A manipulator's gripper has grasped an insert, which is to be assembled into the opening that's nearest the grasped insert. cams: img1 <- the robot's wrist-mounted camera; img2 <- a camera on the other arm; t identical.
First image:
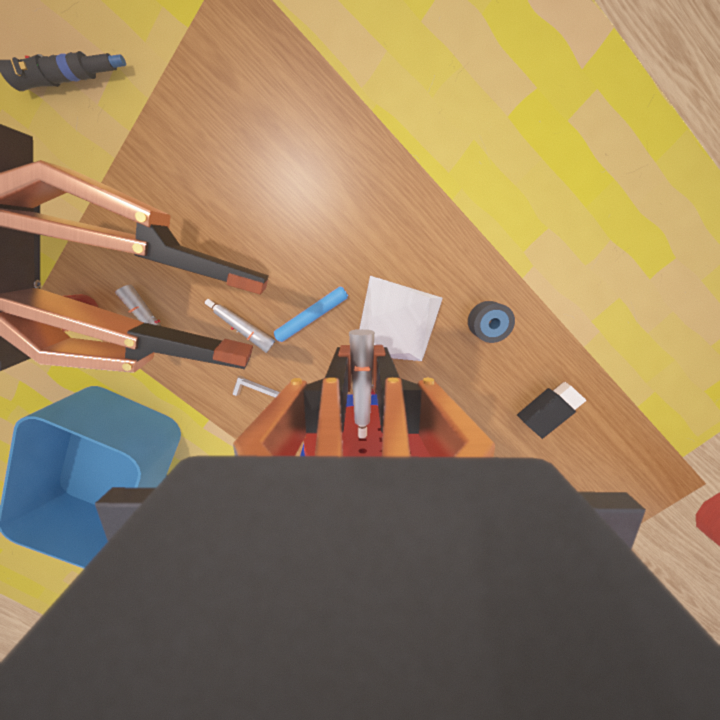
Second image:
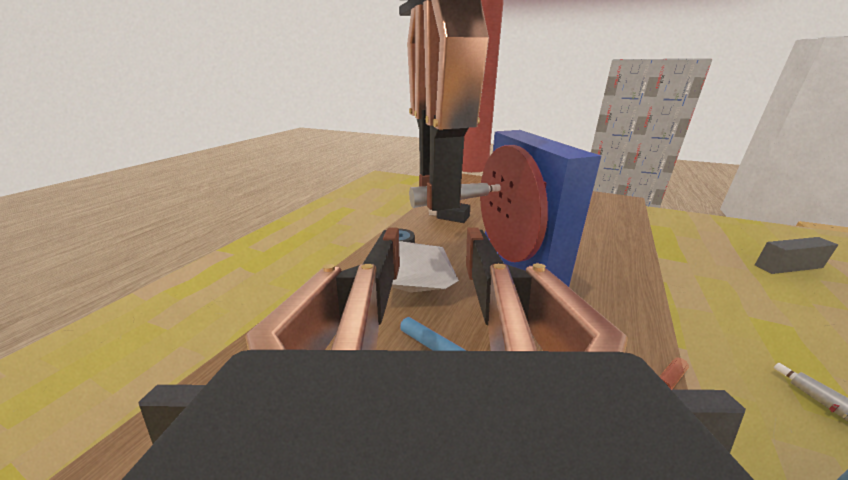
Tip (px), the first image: (362, 436)
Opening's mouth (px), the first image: (362, 451)
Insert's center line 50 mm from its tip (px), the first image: (362, 365)
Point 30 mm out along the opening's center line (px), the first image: (362, 411)
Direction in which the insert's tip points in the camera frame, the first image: [0.01, 0.95, 0.31]
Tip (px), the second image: (499, 187)
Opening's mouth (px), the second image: (511, 184)
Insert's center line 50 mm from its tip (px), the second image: (439, 194)
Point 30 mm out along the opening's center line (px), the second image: (476, 188)
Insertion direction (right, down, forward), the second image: [0.96, -0.14, 0.25]
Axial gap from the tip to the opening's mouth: 10.8 mm
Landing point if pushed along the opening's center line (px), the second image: (511, 186)
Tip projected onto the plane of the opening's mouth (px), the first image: (362, 449)

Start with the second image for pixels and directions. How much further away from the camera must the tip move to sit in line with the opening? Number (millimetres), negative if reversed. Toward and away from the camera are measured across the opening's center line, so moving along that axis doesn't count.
-0.2

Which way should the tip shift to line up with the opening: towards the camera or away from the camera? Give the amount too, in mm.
Towards, 0.2 mm
